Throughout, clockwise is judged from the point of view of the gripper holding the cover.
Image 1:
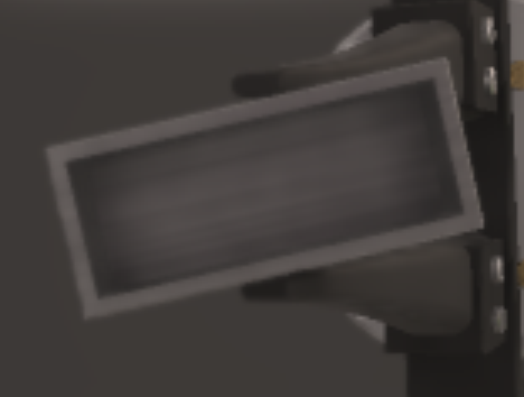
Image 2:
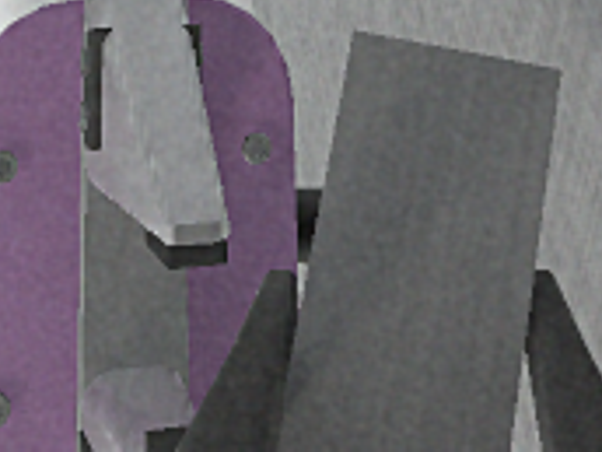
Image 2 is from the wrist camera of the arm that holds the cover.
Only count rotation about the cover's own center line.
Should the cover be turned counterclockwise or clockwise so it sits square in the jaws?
Counterclockwise
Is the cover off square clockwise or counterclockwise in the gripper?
Clockwise
